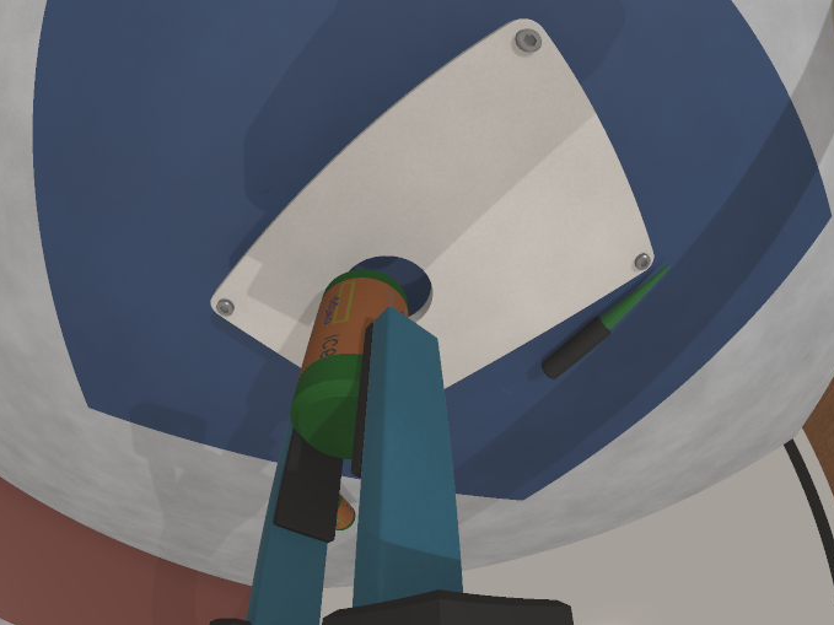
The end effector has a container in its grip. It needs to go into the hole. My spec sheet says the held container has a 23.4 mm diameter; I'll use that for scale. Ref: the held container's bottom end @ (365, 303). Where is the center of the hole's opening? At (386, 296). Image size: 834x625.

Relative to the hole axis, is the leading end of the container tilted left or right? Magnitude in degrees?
Right, 2.3°

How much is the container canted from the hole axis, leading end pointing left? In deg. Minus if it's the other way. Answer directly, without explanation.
-2.3

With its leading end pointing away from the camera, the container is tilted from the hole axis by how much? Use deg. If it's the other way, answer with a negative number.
+4.6

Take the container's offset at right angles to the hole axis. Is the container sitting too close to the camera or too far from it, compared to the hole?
Too close

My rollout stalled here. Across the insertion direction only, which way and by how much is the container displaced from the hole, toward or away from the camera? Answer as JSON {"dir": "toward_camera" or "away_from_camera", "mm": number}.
{"dir": "toward_camera", "mm": 4}
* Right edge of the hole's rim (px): (432, 297)
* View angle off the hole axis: 36.2°
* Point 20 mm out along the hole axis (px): (387, 341)
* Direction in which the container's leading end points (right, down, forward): [0.02, -0.68, 0.74]
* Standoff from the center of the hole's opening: 0.9 cm
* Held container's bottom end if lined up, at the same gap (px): (386, 315)
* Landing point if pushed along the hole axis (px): (366, 284)
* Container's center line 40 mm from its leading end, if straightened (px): (360, 427)
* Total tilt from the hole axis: 5.1°
